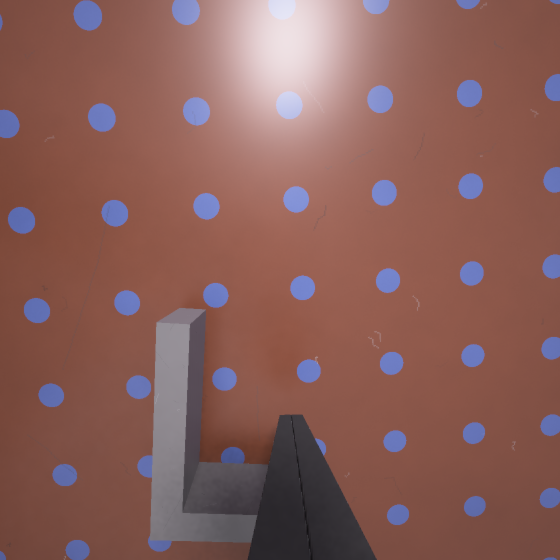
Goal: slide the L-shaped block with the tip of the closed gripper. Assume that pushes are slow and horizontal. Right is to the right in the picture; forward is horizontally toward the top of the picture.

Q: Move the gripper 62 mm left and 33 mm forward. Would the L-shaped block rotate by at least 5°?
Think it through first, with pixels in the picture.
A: The push goes from (290, 424) to (154, 358).
In the picture, it goes mostly left.
The center of mass is at (198, 442). Projected to the push's height, it's at (193, 456).
The push's line passes above the center of mass.
Pushing left, above the center of mass, turns it counterclockwise.
Answer: Yes.
